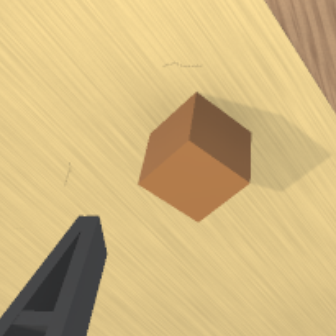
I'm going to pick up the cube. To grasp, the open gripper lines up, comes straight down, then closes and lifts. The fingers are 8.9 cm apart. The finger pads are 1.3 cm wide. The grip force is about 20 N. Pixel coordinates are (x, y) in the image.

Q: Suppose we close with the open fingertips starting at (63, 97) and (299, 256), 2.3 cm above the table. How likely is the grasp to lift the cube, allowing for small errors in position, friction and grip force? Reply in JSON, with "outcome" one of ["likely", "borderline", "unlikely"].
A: {"outcome": "borderline"}
